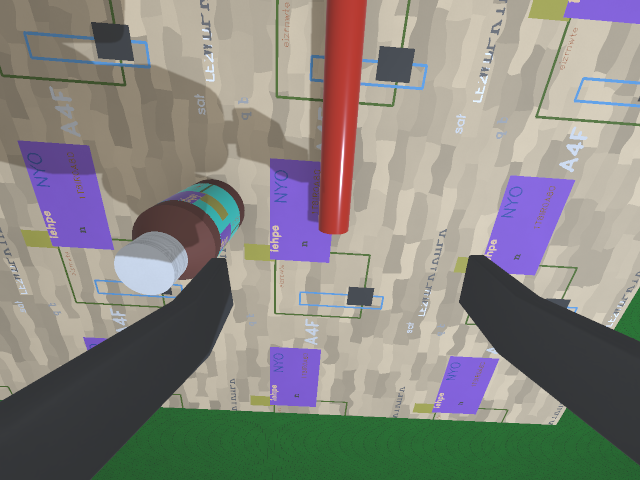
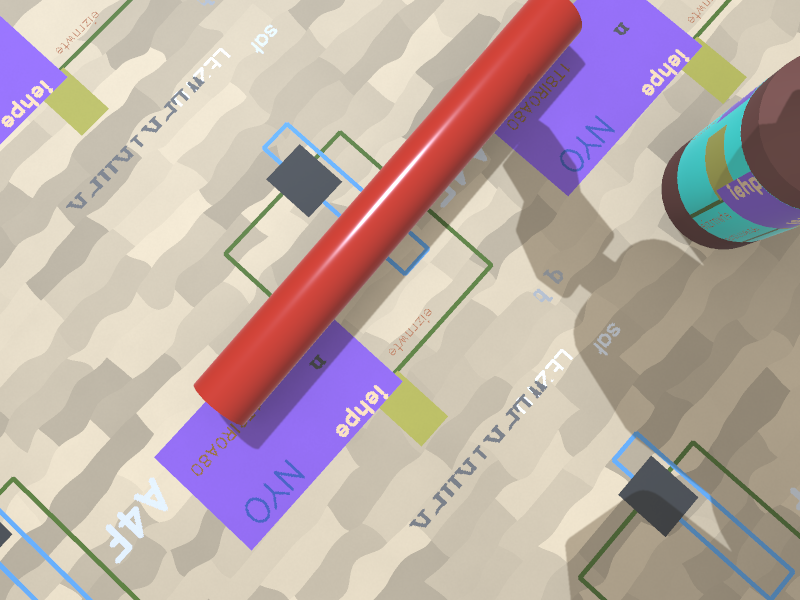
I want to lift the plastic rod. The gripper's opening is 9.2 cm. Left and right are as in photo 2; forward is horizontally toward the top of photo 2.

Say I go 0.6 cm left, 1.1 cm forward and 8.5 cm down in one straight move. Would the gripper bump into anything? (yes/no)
no
